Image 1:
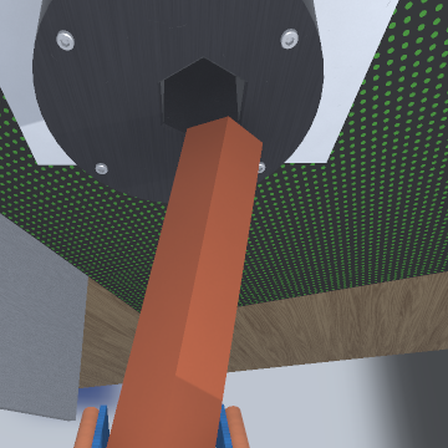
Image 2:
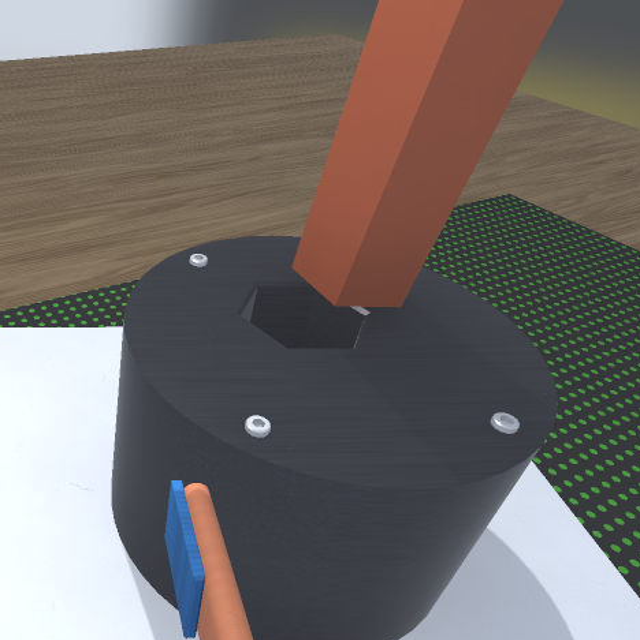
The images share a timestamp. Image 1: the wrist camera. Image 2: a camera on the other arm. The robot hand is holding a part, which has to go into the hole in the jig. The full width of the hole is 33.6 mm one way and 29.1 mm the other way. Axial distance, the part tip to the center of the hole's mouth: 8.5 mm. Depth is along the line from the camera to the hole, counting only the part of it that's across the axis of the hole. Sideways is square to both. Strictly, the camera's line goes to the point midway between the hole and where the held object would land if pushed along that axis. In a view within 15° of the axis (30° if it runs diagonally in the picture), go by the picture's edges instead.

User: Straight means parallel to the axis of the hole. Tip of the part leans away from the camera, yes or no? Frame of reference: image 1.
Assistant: Yes

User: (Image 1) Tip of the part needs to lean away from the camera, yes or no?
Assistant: No

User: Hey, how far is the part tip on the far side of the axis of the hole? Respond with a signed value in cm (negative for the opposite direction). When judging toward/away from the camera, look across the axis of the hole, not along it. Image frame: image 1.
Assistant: 1.46

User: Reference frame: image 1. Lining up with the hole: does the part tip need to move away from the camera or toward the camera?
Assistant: Toward

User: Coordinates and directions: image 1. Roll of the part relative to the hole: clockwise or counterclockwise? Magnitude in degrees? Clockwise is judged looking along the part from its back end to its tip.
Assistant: Clockwise, 3°

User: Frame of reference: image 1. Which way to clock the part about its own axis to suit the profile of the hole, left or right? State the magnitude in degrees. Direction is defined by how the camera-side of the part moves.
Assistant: Left, 3°

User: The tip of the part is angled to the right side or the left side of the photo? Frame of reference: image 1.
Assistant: It is angled to the right side.

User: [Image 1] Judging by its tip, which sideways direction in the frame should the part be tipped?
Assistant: Left
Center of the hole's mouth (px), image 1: (201, 105)
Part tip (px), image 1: (221, 153)
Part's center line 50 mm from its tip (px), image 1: (199, 261)
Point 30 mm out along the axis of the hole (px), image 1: (203, 171)
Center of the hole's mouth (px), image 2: (304, 312)
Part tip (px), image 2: (353, 268)
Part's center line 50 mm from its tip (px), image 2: (432, 83)
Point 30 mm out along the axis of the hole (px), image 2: (334, 205)
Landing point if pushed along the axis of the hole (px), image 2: (344, 295)
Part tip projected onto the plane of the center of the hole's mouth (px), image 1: (221, 136)
